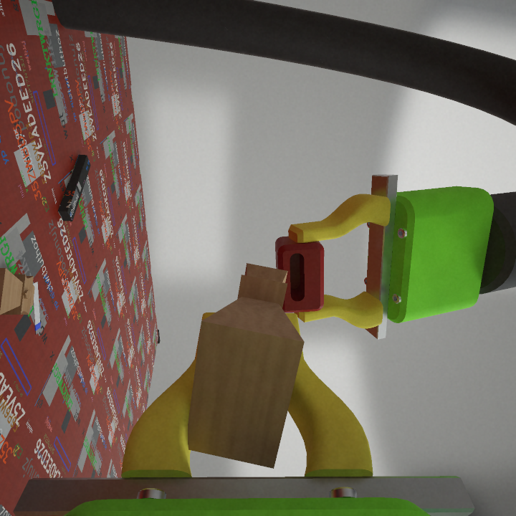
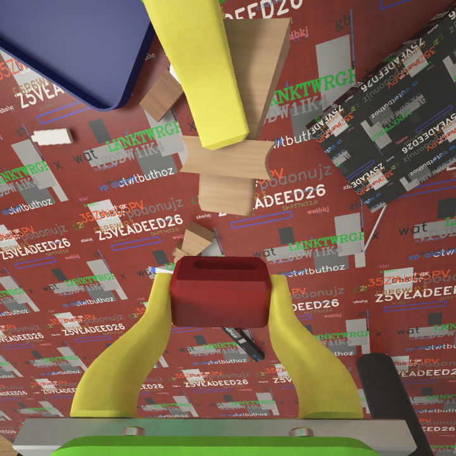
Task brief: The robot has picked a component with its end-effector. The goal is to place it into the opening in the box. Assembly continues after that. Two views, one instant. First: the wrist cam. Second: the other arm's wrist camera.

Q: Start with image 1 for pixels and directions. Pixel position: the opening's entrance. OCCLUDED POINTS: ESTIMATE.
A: (297, 277)

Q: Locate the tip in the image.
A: (262, 294)

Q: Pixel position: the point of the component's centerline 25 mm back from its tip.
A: (256, 322)

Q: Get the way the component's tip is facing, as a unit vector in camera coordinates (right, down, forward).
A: [0.10, -0.27, 0.96]

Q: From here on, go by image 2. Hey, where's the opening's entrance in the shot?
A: (225, 264)

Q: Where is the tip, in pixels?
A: (225, 212)

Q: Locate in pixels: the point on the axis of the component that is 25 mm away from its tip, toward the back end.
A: (229, 146)

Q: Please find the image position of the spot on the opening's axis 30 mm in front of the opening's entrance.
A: (228, 183)

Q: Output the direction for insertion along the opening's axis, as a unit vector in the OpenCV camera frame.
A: [-0.03, 0.92, 0.38]

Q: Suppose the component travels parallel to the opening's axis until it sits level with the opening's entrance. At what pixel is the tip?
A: (224, 244)

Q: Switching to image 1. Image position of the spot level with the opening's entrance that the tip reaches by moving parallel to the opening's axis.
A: (261, 281)

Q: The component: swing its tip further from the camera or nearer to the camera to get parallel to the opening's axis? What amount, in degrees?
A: 4° nearer

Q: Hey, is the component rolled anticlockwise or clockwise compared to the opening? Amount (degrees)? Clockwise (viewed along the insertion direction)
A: 13° clockwise

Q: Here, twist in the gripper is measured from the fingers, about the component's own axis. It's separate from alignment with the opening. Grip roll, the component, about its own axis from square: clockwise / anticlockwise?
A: clockwise

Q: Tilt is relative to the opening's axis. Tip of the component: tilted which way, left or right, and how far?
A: 6° to the right

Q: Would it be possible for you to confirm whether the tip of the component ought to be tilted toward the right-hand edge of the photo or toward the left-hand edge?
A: It ought to be tilted toward the left-hand edge.

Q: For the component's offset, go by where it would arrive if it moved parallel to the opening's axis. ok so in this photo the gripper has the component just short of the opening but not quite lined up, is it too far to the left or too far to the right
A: too far to the left

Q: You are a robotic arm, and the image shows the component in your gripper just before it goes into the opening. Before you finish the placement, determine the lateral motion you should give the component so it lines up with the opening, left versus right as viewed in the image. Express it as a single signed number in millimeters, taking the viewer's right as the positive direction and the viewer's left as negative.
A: +16.5 mm

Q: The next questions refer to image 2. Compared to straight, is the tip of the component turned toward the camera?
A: Yes

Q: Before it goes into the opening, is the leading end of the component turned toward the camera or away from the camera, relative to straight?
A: toward
